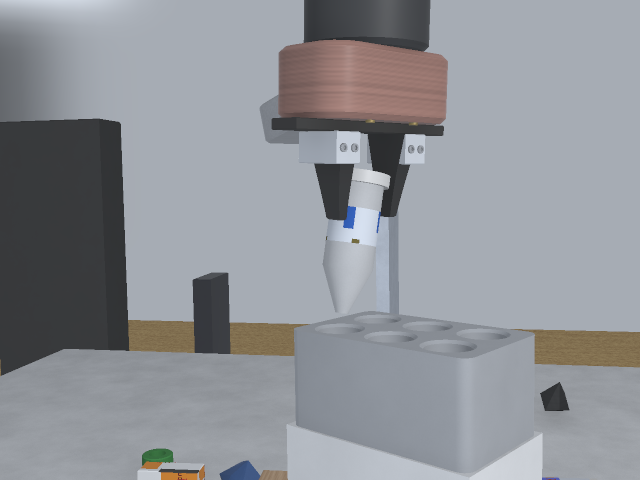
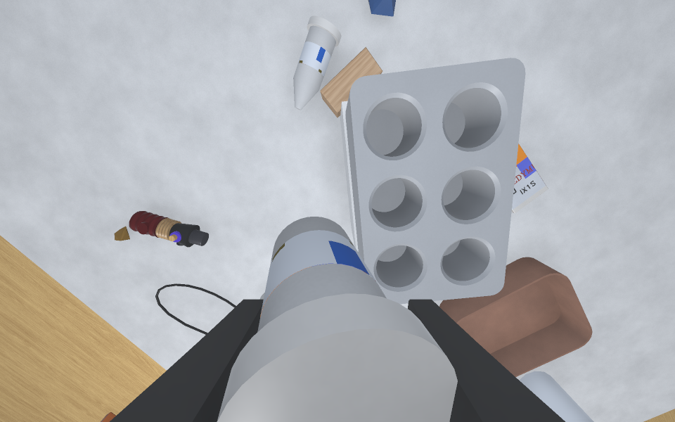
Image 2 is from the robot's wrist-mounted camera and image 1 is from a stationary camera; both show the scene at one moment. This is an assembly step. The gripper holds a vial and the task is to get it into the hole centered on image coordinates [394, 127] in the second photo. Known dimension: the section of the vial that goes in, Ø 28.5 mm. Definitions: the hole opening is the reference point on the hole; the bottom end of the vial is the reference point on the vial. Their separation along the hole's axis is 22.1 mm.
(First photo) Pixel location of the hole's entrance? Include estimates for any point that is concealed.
x=339, y=328
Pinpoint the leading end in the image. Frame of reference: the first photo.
x=341, y=312
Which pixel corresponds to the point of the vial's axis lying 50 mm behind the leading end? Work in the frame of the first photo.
x=353, y=224
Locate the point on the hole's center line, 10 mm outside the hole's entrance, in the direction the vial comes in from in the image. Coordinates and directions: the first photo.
x=339, y=313
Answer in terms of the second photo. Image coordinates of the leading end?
x=308, y=229
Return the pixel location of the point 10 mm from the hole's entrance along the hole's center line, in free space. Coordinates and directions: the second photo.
x=400, y=125
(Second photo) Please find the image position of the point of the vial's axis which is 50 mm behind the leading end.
x=321, y=295
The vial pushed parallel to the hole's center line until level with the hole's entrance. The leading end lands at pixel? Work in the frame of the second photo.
x=313, y=215
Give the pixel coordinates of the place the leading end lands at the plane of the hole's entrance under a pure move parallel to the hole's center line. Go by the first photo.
x=342, y=351
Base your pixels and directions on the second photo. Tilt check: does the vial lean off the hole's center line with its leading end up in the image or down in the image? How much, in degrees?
Up, 1°
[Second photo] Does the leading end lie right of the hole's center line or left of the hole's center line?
Left
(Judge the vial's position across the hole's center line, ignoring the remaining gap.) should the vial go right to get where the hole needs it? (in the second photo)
yes
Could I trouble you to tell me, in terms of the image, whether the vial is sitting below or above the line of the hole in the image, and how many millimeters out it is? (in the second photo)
Below, 47.3 mm
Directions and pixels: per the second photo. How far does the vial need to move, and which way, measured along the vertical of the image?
47.3 mm toward the top
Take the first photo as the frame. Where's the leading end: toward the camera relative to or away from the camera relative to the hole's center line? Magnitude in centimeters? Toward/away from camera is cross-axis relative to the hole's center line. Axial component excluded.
Toward, 6.42 cm
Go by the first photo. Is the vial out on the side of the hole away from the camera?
No
